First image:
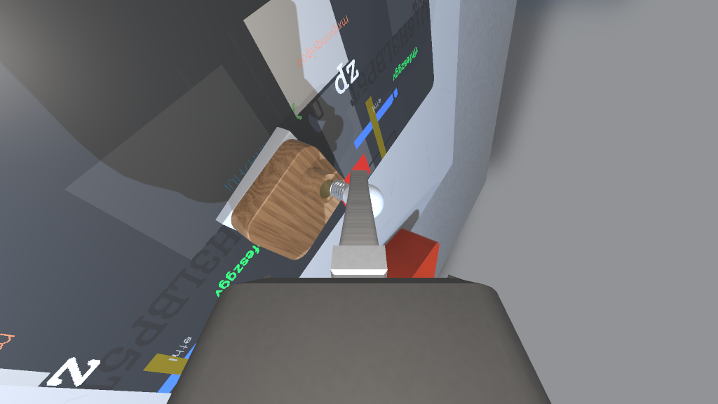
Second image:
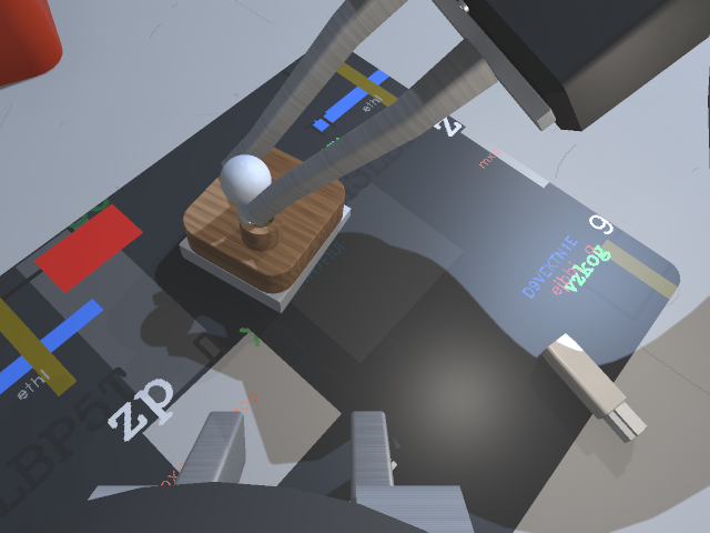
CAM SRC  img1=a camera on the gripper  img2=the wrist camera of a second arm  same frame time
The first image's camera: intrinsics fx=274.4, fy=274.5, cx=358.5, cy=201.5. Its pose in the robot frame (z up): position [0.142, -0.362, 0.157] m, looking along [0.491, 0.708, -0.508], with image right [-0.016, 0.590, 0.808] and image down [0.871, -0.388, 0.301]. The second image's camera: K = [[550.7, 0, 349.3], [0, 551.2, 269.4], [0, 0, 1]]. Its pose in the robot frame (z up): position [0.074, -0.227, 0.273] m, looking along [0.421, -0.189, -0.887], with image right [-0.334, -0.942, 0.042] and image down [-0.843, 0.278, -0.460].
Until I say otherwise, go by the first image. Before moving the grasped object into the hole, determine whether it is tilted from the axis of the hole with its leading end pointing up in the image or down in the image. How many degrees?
0 deg
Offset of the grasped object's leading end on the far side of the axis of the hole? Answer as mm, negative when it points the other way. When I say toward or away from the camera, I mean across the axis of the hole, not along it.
3.7
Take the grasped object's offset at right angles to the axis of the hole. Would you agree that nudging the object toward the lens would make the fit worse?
No
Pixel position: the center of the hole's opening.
(327, 189)
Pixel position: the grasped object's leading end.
(335, 187)
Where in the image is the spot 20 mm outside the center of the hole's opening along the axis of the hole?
(350, 200)
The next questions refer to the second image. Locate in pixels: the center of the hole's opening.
(260, 216)
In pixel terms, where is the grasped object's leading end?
(250, 215)
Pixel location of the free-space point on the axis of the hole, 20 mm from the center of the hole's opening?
(257, 190)
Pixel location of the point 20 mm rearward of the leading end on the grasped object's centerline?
(246, 188)
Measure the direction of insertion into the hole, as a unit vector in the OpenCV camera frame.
[-0.08, 0.52, 0.85]
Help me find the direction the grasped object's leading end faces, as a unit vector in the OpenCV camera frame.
[-0.08, 0.52, 0.85]
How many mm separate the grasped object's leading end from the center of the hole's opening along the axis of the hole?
3.0 mm
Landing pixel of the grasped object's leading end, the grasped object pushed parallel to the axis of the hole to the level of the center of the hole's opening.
(250, 219)
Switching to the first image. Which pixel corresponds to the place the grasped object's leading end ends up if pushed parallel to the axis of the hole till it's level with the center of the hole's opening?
(332, 186)
